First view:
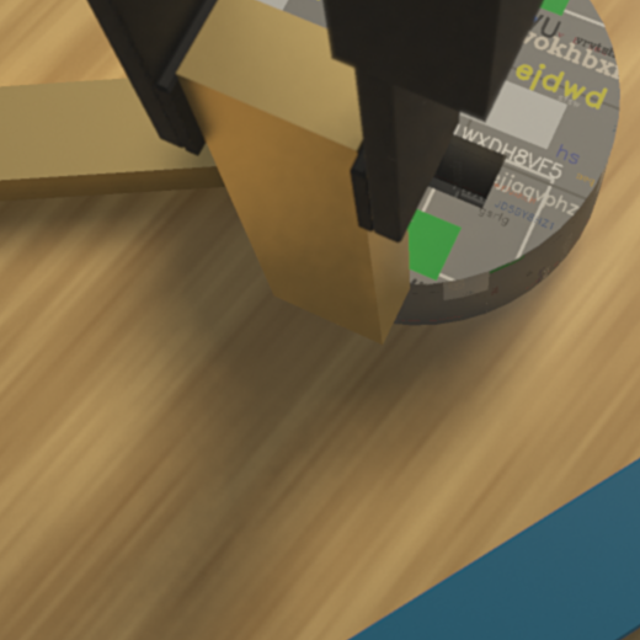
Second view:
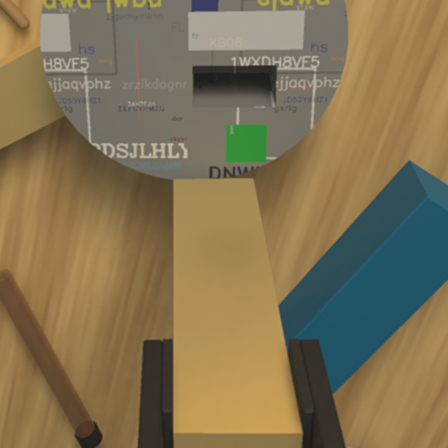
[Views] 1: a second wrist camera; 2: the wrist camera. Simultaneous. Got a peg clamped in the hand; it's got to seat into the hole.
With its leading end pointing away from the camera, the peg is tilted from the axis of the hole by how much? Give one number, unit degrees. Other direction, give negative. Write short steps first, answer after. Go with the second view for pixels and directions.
If it were straight, the peg would be seen about 29° from end-on
It's seen about 29° from end-on
Its rear end leans 29 - 29 = 0°
=> 0

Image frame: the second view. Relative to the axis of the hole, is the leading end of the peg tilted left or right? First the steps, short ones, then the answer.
Leading end at [213, 197]
50 mm back along its center line: [222, 295]
If it were straight, that would be at [214, 294]
The difference has a component of 7.4 px right
At about 4.03 px/mm, that's 7.4 / 4.03 = 1.8 mm
Its rear end leans asin(1.8 / 50) = 2° that way, so its leading end points left
=> Left

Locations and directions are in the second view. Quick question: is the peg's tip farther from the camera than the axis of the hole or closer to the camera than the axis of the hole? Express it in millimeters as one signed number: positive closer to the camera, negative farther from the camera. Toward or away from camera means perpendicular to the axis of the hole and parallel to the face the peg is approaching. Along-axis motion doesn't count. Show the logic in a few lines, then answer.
The second view: leading end at [213, 197], hole at [234, 86]
The first view: leading end at [341, 291], hole at [441, 160]
Let g be the gap along the axis, d the offset away from the second view's camera, and s the offset to the right in the second view
s ≈ -7.7 mm
In the second view it looks 33.1 mm out along the axis: 0.36 g + 0.93 d + 0.04 s = 33.1
In the first view it looks -25.4 mm out along the axis: 0.39 g - 0.84 d - 0.37 s = -25.4
Solving: g = 2.7 mm, d = 34.9 mm
=> -34.9

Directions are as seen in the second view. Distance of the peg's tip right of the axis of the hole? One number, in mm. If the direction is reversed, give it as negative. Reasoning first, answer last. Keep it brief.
Leading end at [213, 197], hole at [234, 86]
Gap along the axis ≈ 2.8 mm
Pushed straight in, it lands at [213, 192]
Its miss has a component of 25.8 px left
Scale that way ≈ 3.35 px/mm
Offset = 25.8 / 3.35 = 7.7 mm
=> -7.7
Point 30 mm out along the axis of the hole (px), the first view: [439, 97]
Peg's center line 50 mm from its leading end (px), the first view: [322, 208]
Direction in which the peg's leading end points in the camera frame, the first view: [0.02, 0.33, 0.94]
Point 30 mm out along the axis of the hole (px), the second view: [238, 128]
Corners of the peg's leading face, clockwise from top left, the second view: [173, 179], [253, 178], [252, 215], [174, 215]
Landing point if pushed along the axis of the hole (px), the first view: [343, 295]
